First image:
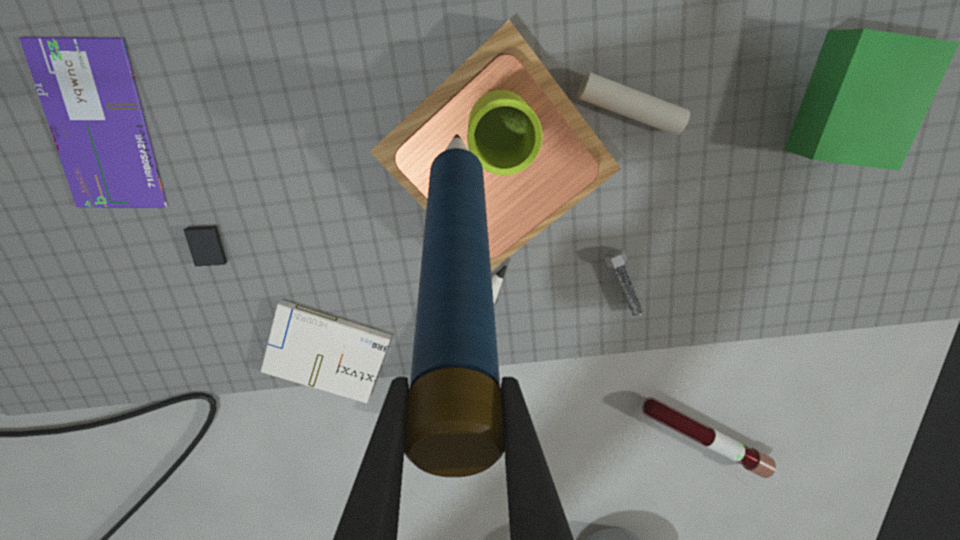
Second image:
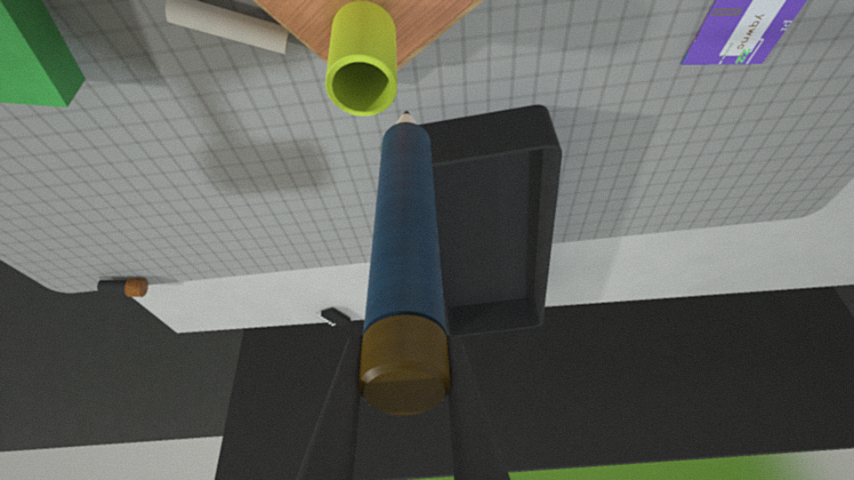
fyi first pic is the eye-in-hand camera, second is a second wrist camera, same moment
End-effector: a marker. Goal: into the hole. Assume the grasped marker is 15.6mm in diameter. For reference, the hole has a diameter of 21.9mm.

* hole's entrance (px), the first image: (504,138)
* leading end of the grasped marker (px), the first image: (456,136)
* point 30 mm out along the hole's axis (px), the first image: (510,155)
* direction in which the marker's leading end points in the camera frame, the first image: [-0.03, -0.63, 0.77]
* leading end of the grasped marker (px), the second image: (406,112)
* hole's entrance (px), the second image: (361,88)
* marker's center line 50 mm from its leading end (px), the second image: (406,186)
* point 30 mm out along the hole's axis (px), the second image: (359,142)
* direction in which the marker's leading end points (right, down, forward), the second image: [-0.03, -0.63, 0.77]
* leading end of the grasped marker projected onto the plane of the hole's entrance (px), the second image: (405,93)
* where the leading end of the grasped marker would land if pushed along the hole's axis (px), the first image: (458,130)
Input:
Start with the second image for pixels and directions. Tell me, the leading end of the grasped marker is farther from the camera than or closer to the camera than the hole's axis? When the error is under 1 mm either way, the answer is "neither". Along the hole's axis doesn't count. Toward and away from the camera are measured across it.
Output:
farther
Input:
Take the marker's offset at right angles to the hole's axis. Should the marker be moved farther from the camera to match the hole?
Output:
No
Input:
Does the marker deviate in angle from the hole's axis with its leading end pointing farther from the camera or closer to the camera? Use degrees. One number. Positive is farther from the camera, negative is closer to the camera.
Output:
15.1
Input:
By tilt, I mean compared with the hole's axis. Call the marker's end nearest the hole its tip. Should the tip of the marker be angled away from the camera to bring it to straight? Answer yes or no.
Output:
no
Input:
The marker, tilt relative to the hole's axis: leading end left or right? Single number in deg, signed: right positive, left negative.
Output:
2.4
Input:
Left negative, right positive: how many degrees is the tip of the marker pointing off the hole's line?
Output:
2.4°
